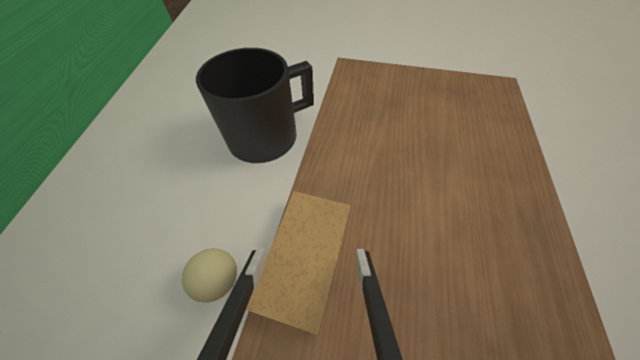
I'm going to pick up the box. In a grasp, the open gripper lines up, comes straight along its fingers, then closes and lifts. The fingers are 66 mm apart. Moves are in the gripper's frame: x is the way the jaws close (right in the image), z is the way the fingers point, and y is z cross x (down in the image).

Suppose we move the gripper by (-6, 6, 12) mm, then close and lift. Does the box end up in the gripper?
Yes

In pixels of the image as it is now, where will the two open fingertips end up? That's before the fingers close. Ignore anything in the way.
(261, 253) and (346, 254)

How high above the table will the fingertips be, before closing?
20 mm
